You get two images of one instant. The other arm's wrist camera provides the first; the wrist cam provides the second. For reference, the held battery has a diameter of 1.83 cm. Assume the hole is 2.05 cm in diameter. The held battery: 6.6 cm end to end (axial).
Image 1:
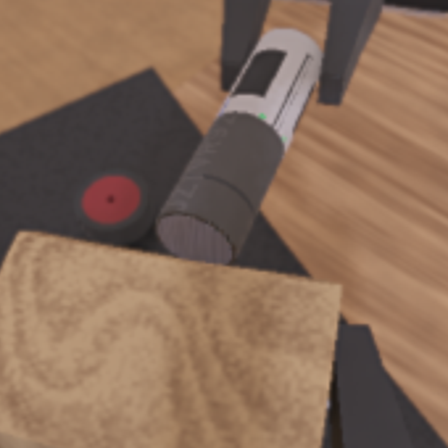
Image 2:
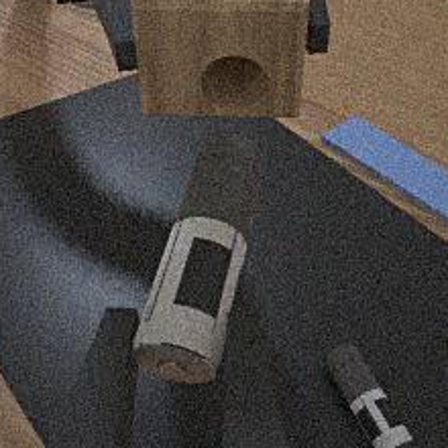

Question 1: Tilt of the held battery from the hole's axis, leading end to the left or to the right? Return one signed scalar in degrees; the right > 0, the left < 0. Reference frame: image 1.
-10
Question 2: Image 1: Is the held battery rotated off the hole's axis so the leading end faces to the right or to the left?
left
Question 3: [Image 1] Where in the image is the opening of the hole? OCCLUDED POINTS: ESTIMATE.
(163, 334)
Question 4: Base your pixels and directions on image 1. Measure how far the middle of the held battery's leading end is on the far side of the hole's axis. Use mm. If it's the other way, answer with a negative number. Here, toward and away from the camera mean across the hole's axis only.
4.9
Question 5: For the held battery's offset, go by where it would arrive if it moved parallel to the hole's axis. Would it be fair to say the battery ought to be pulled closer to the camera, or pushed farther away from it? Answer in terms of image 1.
pulled
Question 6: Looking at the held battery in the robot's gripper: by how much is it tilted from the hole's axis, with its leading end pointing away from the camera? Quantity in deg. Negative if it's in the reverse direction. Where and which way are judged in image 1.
2
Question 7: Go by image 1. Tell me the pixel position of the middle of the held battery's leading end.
(194, 242)
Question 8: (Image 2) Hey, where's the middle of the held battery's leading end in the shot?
(233, 153)
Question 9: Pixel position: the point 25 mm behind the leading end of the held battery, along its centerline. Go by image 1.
(237, 160)
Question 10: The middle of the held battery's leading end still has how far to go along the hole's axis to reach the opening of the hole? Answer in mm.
25.4 mm
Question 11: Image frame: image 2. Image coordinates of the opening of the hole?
(234, 83)
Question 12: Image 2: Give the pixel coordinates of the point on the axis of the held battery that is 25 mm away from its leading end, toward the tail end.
(214, 221)
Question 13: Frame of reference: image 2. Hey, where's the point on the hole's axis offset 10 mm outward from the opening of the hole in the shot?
(233, 104)
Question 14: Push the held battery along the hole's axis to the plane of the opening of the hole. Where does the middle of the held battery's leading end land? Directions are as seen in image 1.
(164, 347)
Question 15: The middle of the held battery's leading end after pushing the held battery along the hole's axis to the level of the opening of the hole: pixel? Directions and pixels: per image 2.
(234, 96)
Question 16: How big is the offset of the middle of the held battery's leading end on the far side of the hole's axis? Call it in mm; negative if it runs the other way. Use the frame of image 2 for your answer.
5.0
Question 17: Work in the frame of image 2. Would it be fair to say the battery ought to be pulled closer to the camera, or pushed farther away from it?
pulled
